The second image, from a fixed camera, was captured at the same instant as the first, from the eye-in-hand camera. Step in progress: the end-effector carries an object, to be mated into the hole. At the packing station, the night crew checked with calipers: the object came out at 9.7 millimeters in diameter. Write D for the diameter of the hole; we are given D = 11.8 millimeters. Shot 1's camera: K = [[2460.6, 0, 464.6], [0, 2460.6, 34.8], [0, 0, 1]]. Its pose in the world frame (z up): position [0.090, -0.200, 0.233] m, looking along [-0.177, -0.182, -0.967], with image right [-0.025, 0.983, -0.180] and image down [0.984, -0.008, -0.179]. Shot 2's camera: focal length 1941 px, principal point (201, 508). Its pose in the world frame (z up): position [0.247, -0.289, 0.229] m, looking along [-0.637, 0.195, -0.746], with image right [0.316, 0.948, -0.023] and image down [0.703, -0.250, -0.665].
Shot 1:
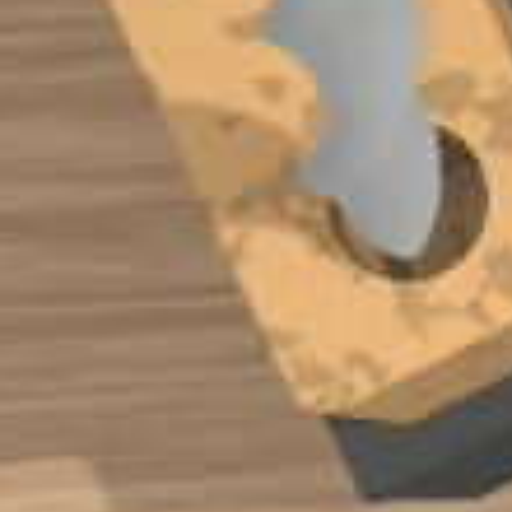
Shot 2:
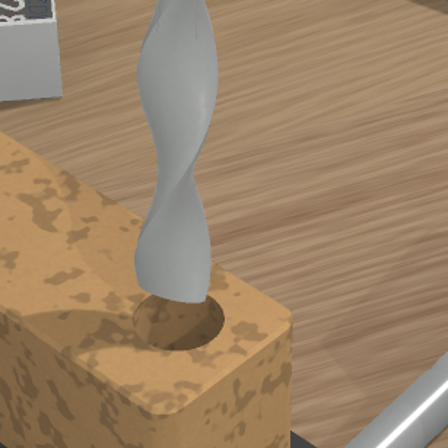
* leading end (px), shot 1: (376, 204)
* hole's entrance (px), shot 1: (408, 200)
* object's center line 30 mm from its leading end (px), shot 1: (341, 32)
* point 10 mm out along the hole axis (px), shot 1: (378, 183)
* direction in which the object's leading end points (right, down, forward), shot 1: [0.04, 0.40, 0.92]
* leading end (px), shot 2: (171, 291)
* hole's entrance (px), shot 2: (178, 319)
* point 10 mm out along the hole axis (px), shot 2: (176, 260)
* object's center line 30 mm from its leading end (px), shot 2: (177, 62)
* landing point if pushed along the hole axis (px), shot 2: (173, 325)
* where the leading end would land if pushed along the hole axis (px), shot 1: (394, 213)
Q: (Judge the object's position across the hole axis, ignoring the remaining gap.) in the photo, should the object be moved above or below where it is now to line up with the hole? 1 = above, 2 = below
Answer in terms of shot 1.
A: 1
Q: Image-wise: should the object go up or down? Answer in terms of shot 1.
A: Up
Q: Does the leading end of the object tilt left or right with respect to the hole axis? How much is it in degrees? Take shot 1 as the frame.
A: left, 8°
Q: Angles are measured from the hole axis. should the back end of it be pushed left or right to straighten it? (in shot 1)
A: left
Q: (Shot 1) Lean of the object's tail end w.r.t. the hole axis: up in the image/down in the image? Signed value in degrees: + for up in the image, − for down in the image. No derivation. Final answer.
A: 13
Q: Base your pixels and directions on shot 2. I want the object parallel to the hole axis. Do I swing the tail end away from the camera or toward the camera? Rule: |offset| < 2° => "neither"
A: toward
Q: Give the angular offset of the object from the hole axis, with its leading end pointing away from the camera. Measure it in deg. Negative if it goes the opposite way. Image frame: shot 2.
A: -15
